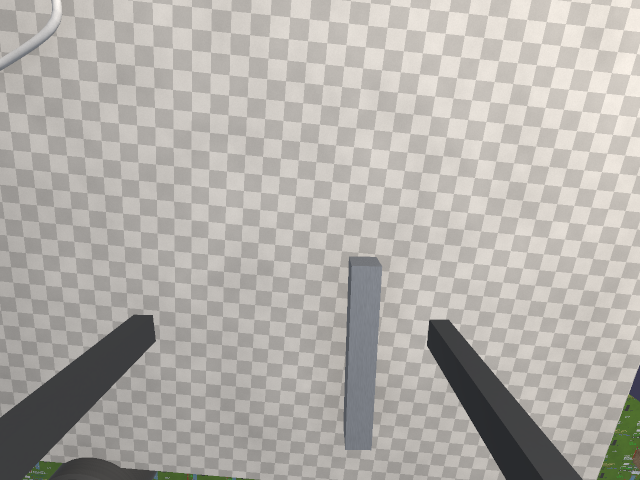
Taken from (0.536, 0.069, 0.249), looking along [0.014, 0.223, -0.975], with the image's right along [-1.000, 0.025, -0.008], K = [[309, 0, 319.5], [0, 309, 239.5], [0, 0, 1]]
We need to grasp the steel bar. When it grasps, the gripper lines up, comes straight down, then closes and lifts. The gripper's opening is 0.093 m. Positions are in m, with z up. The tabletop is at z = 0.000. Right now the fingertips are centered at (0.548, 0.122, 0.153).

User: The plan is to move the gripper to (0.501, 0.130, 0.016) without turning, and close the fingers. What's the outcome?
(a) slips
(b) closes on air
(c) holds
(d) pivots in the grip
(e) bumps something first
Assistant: b
